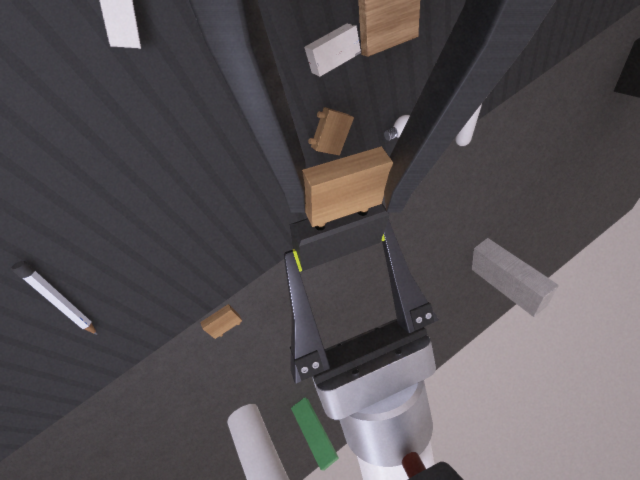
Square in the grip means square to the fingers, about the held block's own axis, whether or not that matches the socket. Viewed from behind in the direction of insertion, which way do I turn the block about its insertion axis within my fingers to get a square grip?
Clockwise
